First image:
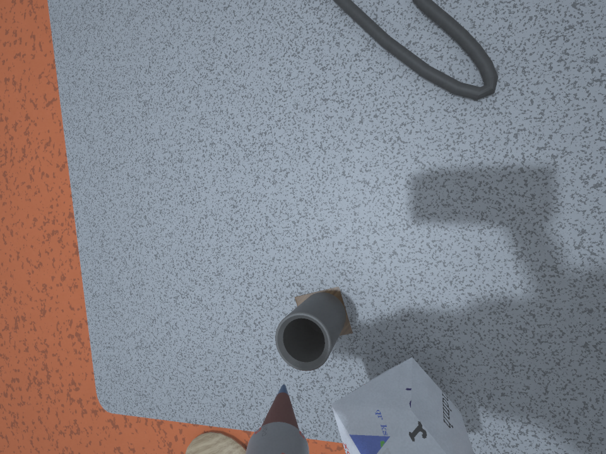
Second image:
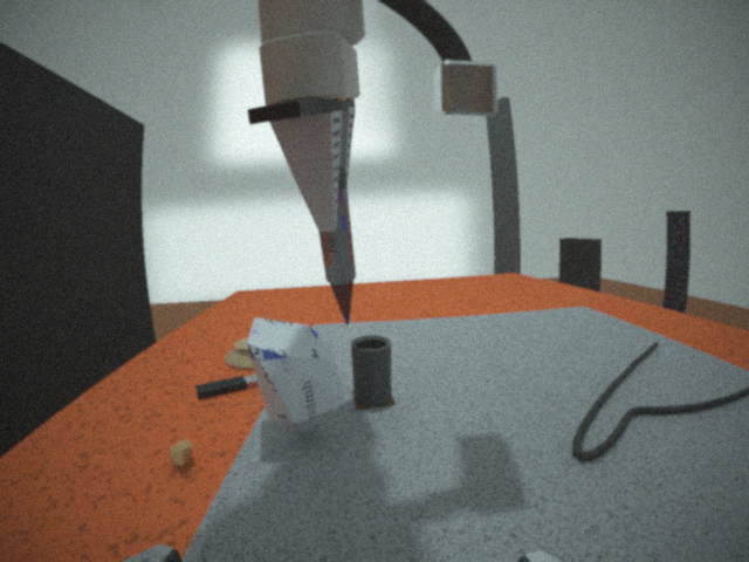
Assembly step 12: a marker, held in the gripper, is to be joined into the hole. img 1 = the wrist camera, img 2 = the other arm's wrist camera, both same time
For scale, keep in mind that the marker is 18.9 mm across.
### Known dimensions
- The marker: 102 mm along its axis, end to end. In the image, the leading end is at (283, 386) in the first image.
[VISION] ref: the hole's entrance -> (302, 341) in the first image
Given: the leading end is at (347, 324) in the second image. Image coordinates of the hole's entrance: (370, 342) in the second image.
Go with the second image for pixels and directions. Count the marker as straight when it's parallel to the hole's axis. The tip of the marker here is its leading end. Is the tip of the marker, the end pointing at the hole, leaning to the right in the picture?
Yes

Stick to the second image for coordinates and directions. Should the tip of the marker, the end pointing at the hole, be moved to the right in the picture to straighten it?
No

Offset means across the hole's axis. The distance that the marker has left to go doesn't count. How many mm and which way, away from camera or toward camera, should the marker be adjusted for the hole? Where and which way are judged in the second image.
7.7 mm toward the camera.

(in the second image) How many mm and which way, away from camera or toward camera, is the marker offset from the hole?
7.7 mm away from the camera.

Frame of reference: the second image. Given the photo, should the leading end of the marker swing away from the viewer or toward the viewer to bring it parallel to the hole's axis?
Toward

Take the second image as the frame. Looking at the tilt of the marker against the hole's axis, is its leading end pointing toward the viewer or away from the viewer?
Away
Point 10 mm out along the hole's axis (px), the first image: (295, 350)
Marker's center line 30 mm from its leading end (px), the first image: (279, 437)
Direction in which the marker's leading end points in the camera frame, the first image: [-0.02, -0.01, 1.00]
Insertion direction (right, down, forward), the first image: [0.29, -0.01, 0.96]
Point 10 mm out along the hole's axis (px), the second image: (370, 327)
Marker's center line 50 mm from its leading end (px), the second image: (338, 256)
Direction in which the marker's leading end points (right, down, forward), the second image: [0.07, 0.86, 0.50]
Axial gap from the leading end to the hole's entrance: 0.0103 m
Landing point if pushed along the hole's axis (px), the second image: (348, 338)
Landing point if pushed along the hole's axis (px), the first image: (291, 375)
